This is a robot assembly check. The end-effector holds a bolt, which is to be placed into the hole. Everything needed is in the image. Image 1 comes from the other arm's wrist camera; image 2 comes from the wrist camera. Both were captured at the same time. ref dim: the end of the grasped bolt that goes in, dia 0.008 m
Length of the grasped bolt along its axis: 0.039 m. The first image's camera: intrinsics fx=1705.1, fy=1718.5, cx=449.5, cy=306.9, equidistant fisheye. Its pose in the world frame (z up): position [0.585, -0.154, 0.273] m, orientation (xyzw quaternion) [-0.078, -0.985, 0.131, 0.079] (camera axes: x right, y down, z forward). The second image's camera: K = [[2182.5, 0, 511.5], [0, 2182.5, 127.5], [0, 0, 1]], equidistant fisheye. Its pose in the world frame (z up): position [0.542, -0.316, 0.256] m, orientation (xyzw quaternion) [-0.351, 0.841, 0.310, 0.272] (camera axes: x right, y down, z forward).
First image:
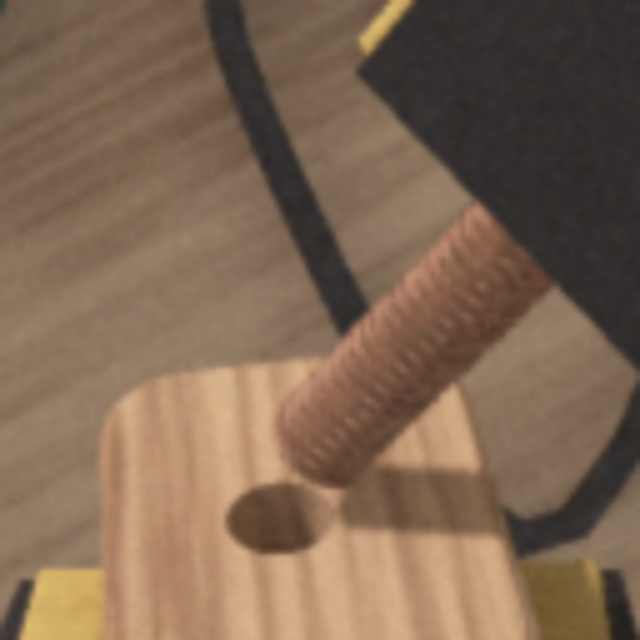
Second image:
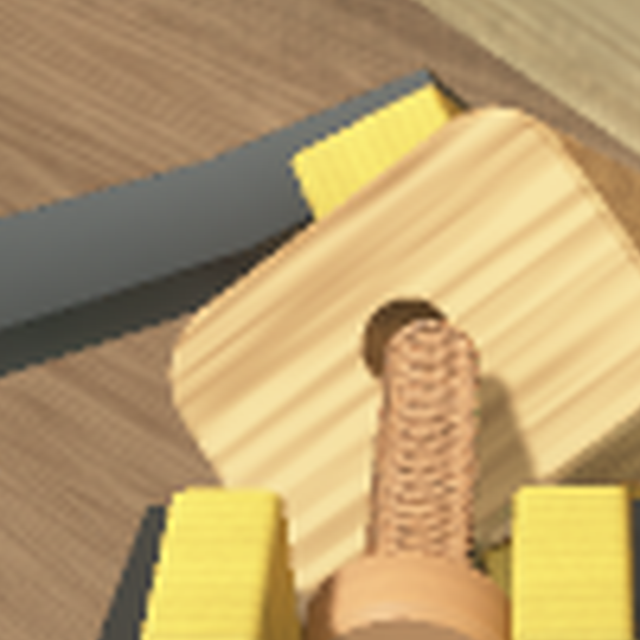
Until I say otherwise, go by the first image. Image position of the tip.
[313, 447]
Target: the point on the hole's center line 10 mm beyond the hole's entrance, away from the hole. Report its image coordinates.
[269, 411]
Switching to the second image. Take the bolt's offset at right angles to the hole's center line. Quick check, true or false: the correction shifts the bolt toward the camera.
False
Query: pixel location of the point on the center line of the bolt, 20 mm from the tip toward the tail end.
[420, 514]
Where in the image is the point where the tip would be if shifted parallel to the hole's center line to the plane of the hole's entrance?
[447, 359]
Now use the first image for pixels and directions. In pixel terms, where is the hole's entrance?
[279, 517]
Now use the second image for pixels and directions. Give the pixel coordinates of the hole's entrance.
[407, 345]
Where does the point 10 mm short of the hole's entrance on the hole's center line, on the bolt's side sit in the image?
[372, 342]
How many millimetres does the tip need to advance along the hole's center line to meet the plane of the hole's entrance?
4.5 mm
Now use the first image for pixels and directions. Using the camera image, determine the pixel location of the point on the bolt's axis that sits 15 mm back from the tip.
[433, 326]
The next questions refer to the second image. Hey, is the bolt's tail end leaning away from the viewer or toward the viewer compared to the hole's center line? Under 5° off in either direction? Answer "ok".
toward
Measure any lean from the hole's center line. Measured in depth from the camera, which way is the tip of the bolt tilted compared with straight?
Away from the camera
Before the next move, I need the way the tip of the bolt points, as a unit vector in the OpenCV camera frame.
[0.01, -0.49, 0.87]
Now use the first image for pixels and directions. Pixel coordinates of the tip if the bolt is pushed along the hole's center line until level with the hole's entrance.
[316, 494]
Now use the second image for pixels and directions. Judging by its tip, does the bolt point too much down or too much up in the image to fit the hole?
up
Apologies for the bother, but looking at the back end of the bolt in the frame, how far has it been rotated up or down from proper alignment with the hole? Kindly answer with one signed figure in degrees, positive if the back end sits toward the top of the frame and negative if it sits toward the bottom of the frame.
-35°
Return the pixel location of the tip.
[433, 358]
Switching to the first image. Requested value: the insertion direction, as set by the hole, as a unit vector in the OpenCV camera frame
[0.01, 0.83, 0.56]
